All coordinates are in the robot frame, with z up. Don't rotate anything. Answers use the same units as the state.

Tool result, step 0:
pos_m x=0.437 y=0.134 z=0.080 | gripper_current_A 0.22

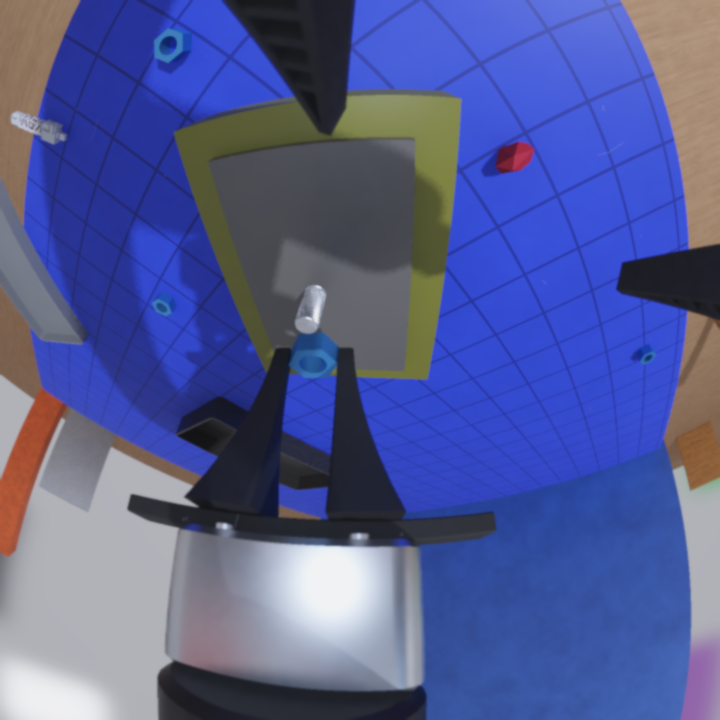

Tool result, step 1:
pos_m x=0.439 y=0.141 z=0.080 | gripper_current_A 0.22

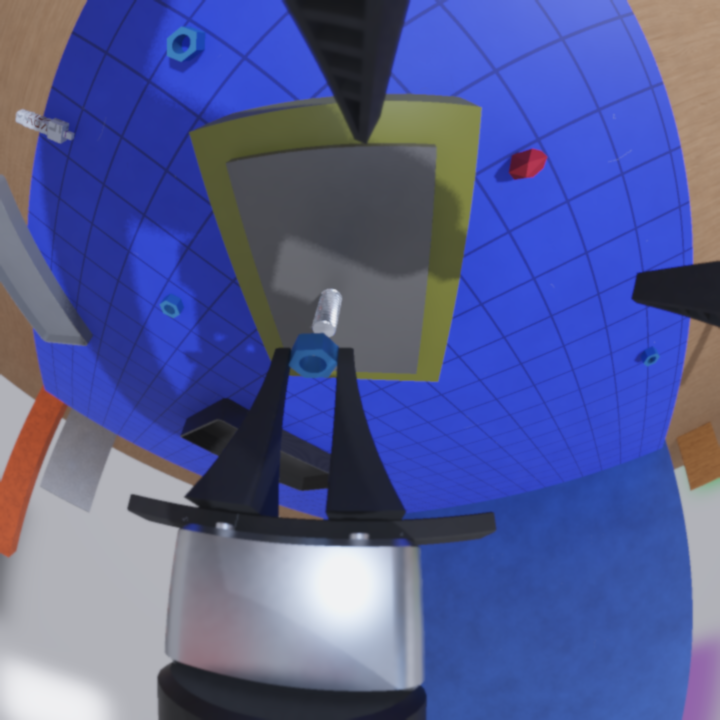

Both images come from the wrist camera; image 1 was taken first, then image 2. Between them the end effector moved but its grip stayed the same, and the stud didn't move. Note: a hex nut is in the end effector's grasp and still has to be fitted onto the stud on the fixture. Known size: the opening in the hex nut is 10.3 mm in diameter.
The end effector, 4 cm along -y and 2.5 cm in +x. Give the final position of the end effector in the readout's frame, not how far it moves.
x=0.464 y=0.101 z=0.080

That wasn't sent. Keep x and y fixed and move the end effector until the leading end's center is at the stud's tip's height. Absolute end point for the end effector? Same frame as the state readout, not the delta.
x=0.439 y=0.141 z=0.069

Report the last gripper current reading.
0.22 A
